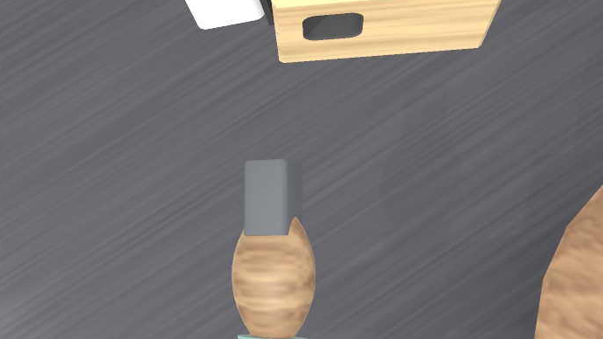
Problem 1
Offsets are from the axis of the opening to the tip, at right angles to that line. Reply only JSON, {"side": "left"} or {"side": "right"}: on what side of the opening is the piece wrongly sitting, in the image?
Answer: {"side": "left"}
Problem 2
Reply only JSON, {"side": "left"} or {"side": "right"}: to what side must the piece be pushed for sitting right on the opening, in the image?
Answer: {"side": "right"}
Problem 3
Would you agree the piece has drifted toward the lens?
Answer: No
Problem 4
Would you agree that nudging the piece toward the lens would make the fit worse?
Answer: No
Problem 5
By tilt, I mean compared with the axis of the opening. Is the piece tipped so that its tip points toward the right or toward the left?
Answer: Its tip points toward the right.
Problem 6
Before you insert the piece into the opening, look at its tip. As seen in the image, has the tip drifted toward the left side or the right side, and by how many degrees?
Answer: The right side, 3 degrees
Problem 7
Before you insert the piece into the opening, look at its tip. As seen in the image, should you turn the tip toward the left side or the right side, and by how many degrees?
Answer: The left side, 3 degrees
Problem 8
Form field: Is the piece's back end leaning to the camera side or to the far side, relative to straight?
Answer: The back end leans 10° to the far side.
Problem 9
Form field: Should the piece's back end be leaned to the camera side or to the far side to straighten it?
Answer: The back end should be leaned 10° to the camera side.
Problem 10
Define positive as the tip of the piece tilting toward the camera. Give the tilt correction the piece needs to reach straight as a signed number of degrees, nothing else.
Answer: -10
